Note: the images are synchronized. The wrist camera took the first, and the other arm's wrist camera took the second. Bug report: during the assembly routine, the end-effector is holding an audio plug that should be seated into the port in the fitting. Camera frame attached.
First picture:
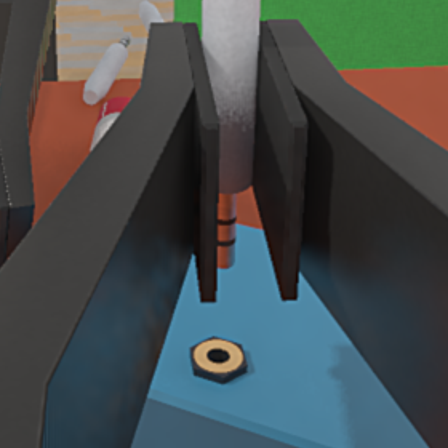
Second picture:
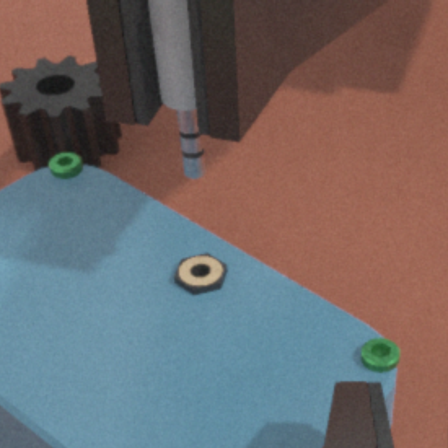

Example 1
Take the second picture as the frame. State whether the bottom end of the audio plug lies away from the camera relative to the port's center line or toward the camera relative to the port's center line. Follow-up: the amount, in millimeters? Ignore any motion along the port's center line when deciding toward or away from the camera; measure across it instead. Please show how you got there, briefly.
The second picture: tip at (195,174), port at (200,270)
The first picture: tip at (222,264), port at (218,356)
Let g be the gap along the axis, d the offset away from the second picture's camera, and s the offset to the right in the second picture
s ≈ 1.0 mm
In the second picture it looks 15.3 mm out along the axis: 0.75 g + 0.67 d = 15.3
In the first picture it looks 12.7 mm out along the axis: 0.77 g - 0.55 d - 0.31 s = 12.7
Solving: g = 18.5 mm, d = 2.2 mm
Final answer: 2.2 mm away
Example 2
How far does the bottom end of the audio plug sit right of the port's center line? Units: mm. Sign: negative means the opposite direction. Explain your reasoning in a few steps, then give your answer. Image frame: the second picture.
Tip at (195,174), port at (200,270)
Gap along the axis ≈ 18.4 mm
Pushed straight in, it lands at (205,261)
Its miss has a component of 5.9 px right
Scale that way ≈ 5.75 px/mm
Offset = 5.9 / 5.75 = 1.0 mm
Final answer: +1.0
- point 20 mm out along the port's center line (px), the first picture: (221,245)
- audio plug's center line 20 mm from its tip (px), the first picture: (226,142)
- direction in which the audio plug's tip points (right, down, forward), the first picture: [0.01, 0.94, 0.35]
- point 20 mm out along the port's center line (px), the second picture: (189,175)
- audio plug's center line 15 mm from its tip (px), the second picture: (186,90)
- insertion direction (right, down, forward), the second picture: [-0.01, 0.65, 0.76]
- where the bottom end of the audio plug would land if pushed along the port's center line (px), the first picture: (219,367)
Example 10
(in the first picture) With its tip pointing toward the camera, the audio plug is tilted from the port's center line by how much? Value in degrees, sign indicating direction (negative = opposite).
0
